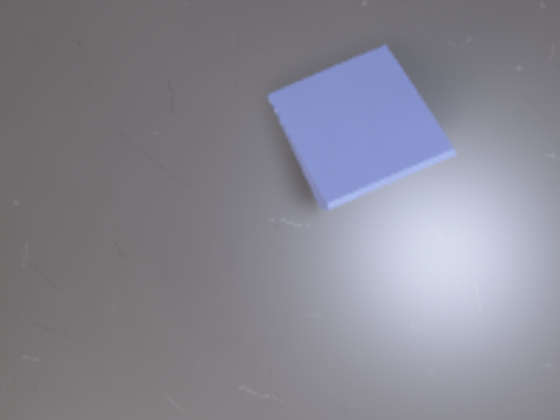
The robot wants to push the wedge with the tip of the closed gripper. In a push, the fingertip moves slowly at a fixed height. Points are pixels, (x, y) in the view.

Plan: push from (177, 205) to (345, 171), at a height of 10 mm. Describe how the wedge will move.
It slides, and turns counterclockwise by about 15° (seen from above).
